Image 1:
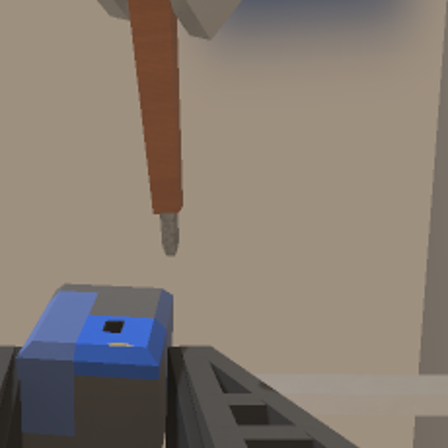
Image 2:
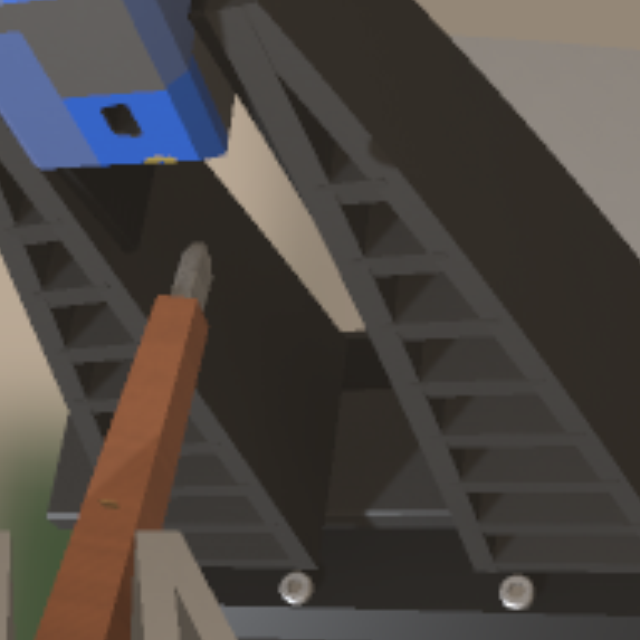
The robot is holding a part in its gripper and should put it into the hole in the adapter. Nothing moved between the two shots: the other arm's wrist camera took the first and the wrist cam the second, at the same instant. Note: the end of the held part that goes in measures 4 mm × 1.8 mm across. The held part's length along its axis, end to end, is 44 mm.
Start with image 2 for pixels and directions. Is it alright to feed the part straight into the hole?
Not yet. Tilt the part's back end 6° right, pivoting on its tip. Roll it 3° counterclockwise, as seen from its back end. Shift the part 8 mm left. Then push it straight in.
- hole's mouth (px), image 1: (113, 326)
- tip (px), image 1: (171, 253)
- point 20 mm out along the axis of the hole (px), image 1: (113, 182)
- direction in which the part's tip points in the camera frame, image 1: [0.09, 0.96, 0.27]
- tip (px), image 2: (201, 251)
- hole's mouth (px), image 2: (121, 121)
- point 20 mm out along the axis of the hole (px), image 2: (80, 325)
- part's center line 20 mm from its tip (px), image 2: (136, 473)
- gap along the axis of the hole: 12 mm
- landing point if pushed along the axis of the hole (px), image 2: (219, 136)
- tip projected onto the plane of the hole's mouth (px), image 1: (169, 337)

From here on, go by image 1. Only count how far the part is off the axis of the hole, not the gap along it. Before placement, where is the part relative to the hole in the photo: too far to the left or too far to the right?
It's too far to the right.
